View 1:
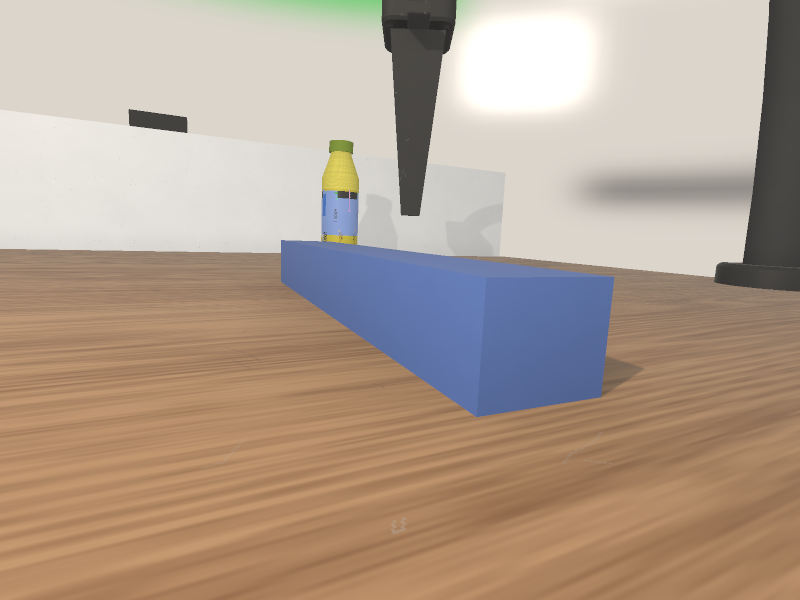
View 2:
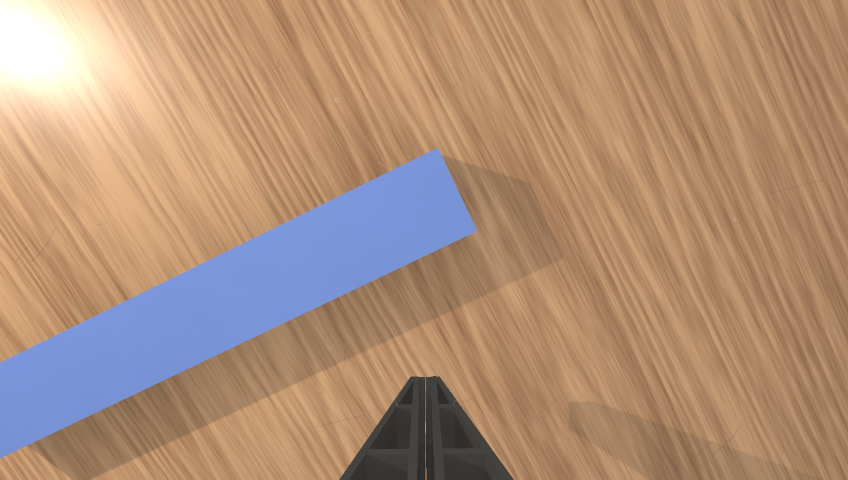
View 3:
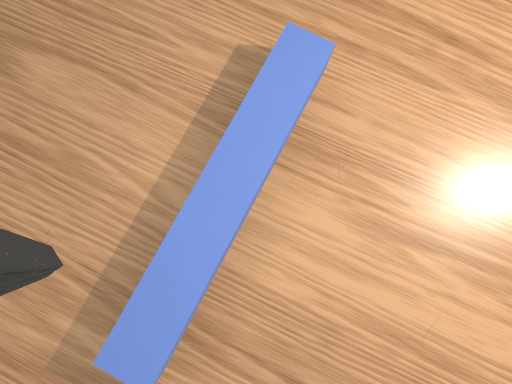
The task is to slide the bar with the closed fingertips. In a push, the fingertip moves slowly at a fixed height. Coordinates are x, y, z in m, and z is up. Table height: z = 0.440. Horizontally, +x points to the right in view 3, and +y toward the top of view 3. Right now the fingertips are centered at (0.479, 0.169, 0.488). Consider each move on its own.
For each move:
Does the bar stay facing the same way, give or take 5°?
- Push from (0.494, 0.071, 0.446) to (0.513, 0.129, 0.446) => Yes.
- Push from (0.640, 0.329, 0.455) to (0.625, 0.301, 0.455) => Yes.
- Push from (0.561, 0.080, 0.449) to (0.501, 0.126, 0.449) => No.
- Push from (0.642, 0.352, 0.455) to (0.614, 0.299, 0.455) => Yes.
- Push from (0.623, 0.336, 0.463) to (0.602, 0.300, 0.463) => Yes.
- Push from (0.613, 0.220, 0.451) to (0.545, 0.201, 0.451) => Yes.
